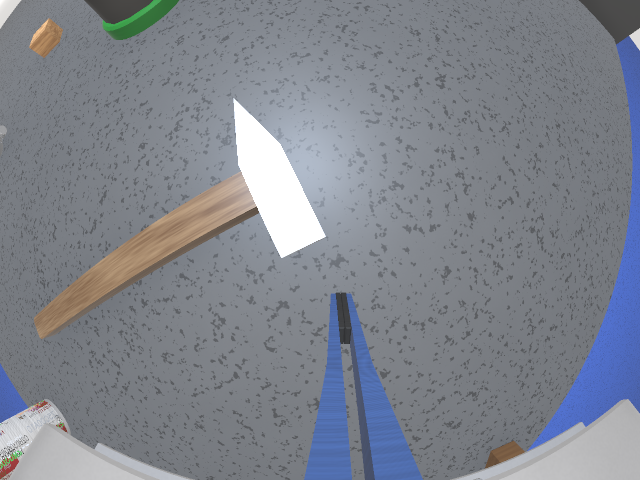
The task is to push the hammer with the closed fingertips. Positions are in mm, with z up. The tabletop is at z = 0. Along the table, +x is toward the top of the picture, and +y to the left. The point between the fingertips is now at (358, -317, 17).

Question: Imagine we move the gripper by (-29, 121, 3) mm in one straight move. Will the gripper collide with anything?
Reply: No.

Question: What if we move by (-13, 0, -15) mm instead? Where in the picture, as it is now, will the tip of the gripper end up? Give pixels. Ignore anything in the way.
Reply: (338, 317)

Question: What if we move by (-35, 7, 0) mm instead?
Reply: (324, 364)

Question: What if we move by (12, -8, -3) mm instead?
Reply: (356, 275)
